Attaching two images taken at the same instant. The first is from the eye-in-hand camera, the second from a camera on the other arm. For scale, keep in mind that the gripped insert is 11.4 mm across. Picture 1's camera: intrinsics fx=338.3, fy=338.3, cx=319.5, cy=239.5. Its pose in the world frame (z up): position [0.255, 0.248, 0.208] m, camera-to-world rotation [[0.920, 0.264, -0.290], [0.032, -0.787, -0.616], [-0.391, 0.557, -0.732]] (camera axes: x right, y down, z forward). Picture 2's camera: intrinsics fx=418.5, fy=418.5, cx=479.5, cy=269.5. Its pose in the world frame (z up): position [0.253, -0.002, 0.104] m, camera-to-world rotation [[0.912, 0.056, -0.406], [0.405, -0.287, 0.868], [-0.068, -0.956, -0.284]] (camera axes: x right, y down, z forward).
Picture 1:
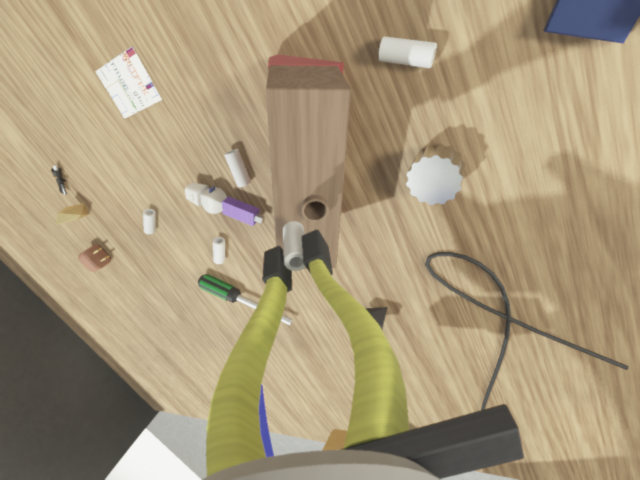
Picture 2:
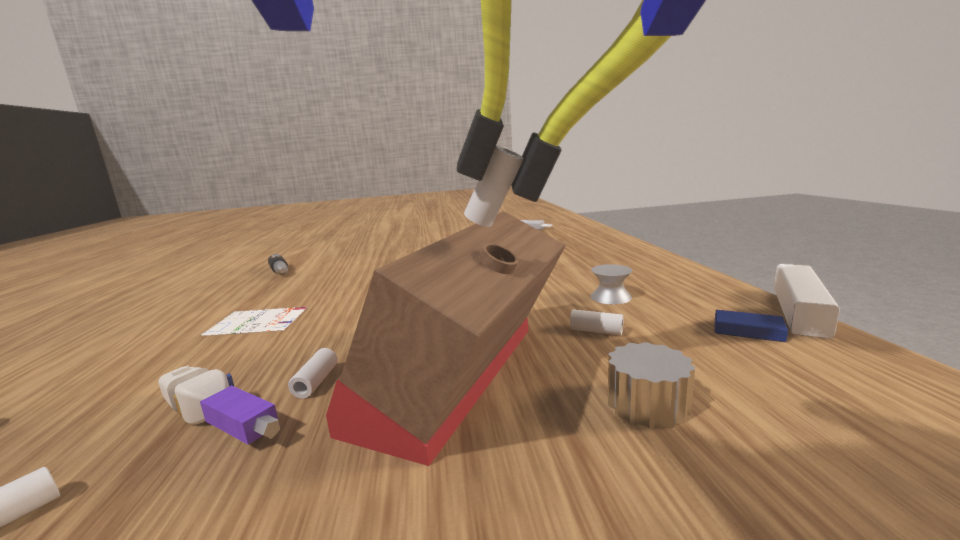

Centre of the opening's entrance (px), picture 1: (315, 210)
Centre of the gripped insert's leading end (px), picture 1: (293, 230)
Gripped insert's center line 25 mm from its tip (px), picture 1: (295, 259)
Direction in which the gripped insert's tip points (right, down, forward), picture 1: [-0.11, -0.58, 0.81]
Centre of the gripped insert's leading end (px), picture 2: (478, 218)
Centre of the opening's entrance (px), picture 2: (500, 253)
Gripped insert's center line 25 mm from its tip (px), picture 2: (506, 157)
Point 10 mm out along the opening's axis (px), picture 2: (511, 231)
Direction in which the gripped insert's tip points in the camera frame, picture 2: [-0.40, 0.82, 0.41]
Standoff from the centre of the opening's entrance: 10.0 mm
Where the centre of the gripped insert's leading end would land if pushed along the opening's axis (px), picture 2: (468, 241)
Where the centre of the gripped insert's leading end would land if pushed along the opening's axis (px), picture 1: (293, 219)
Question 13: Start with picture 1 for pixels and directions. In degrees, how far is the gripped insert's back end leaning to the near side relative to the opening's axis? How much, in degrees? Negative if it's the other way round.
2
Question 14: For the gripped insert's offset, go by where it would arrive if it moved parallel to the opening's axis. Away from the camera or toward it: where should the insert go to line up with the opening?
Toward it
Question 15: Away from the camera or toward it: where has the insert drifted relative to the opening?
Away from it
